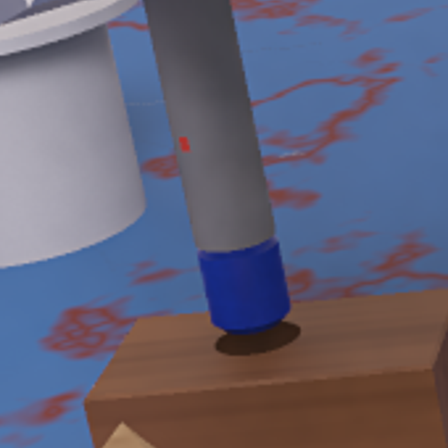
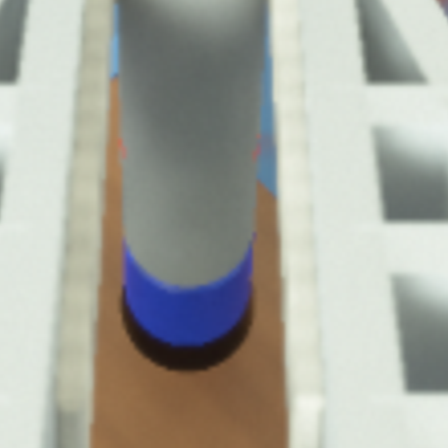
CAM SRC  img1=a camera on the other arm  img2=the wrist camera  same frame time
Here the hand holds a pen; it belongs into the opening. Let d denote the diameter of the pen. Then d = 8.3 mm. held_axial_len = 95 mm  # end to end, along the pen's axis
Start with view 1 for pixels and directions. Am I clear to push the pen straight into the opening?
Yes. It's lined up and straight, so guide it straight in.
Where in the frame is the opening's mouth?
[257, 338]
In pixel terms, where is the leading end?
[253, 322]
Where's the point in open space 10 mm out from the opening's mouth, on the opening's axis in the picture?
[239, 248]
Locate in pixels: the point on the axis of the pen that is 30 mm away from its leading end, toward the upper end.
[195, 43]
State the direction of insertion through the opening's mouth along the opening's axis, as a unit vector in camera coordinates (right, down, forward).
[0.12, 0.91, 0.40]
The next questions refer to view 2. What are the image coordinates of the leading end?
[187, 287]
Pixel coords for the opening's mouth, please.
[188, 302]
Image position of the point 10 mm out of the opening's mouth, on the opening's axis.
[188, 233]
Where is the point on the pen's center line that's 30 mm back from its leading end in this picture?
[191, 52]
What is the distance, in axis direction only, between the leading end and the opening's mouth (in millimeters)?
1.7 mm
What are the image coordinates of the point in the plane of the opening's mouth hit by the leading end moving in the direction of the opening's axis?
[187, 298]
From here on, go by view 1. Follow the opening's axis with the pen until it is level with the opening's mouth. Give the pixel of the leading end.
[256, 337]
